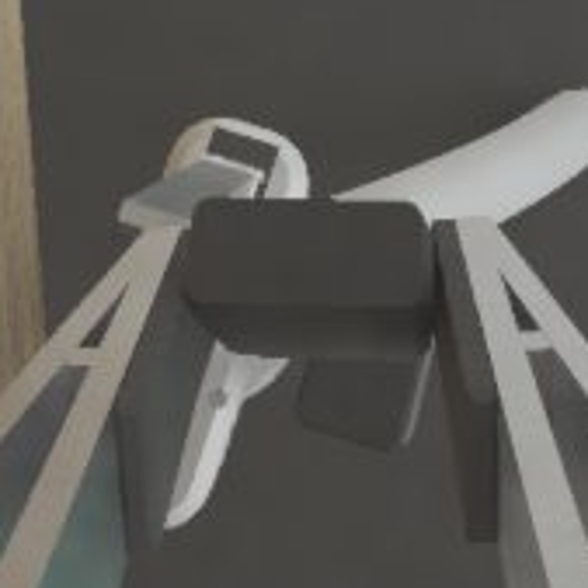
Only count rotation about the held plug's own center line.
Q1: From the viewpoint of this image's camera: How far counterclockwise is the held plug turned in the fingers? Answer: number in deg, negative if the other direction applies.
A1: -4

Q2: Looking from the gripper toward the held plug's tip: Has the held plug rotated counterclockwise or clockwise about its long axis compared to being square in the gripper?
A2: clockwise

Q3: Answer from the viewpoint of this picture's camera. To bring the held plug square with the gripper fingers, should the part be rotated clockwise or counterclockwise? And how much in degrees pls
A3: counterclockwise, 4 degrees
